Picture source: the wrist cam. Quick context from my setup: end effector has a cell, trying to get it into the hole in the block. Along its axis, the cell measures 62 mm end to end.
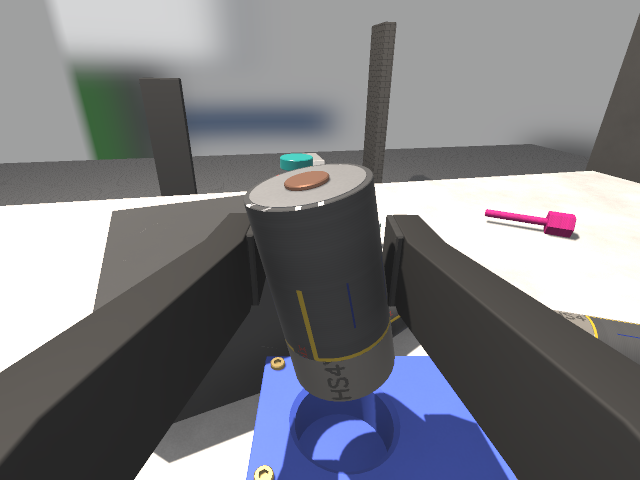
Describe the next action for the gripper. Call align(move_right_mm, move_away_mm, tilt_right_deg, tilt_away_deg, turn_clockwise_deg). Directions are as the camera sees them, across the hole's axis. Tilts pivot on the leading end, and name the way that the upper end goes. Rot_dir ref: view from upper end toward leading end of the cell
align(1.3, -0.8, 11, 3, 0)
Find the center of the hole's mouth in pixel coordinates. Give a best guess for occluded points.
(344, 417)
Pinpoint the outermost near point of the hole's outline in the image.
(341, 467)
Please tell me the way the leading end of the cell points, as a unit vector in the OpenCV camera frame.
[0.18, 0.88, 0.45]
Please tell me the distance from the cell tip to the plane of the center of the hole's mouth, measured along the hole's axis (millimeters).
27 mm
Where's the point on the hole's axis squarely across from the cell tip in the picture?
(347, 360)
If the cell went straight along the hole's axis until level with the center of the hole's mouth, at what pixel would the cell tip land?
(340, 415)
